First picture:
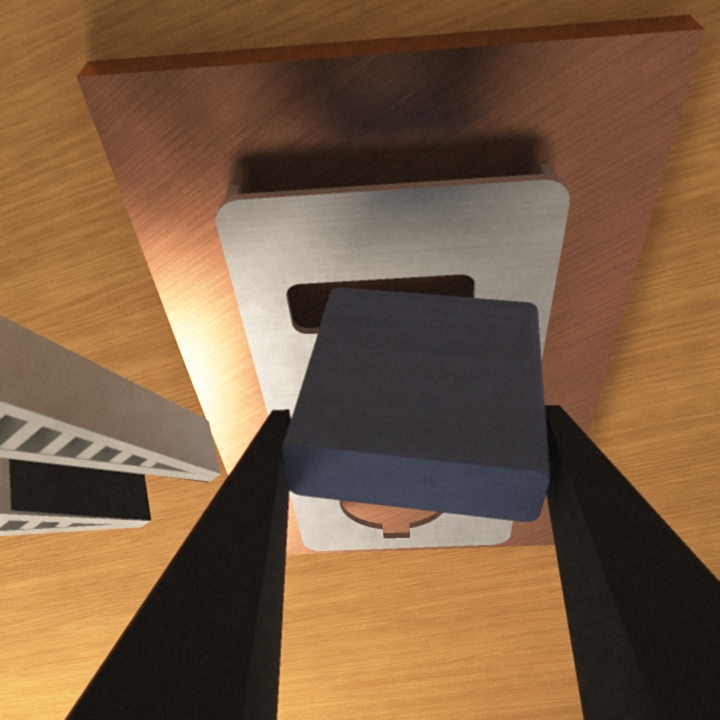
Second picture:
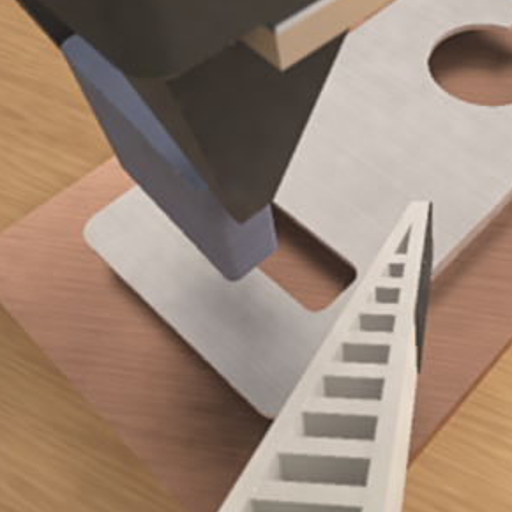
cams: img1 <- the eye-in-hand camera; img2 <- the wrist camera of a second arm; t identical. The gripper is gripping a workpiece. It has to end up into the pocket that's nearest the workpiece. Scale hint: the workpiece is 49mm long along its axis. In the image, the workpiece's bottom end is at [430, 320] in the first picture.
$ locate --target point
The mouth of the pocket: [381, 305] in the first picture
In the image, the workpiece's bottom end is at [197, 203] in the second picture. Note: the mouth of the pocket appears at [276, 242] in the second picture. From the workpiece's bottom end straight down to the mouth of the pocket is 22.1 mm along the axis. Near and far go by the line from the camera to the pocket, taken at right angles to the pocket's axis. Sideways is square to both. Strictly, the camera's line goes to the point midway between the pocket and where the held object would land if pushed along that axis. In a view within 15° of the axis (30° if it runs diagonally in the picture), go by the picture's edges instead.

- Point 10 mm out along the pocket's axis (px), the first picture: [382, 329]
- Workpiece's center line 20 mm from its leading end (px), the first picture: [423, 377]
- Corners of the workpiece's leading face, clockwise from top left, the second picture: [116, 162], [165, 129], [281, 246], [232, 286]
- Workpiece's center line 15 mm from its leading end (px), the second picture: [187, 176]
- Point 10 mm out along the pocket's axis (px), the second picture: [272, 222]
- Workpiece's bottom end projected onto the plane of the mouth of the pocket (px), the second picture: [213, 247]
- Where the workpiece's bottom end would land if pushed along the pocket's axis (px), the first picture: [424, 264]
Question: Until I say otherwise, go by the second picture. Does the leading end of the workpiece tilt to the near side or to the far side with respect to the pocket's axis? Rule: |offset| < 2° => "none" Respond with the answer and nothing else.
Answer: Far side
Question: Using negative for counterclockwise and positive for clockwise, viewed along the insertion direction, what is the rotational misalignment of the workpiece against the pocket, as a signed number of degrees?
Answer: +3°
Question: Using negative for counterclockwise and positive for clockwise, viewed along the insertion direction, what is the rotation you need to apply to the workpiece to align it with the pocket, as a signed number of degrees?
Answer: -3°
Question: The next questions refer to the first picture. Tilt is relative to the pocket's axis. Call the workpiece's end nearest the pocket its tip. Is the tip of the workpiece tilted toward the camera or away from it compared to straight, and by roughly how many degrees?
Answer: Away from the camera, 4°
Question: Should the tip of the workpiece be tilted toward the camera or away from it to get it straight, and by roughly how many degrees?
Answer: Toward the camera, 4°
